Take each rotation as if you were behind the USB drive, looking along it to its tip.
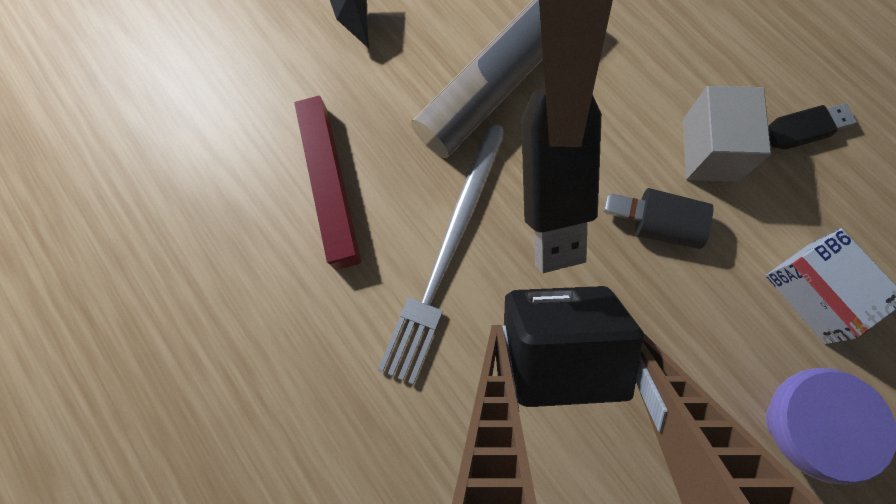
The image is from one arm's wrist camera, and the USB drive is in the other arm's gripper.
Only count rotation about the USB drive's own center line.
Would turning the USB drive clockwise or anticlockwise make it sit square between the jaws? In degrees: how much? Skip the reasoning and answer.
29.3° clockwise
